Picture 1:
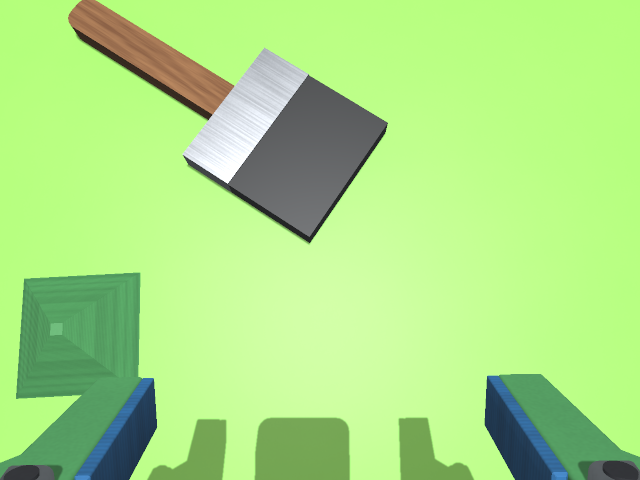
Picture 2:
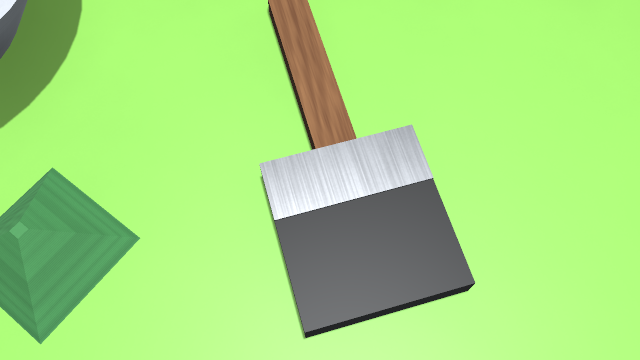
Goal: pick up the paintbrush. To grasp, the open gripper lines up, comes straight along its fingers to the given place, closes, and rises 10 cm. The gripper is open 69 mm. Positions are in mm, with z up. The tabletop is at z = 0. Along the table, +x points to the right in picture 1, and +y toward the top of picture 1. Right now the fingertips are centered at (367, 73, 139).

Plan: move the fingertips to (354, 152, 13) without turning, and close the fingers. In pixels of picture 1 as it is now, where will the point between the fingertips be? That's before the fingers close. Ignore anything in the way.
(291, 210)

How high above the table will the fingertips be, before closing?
13 mm

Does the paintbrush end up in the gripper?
No.
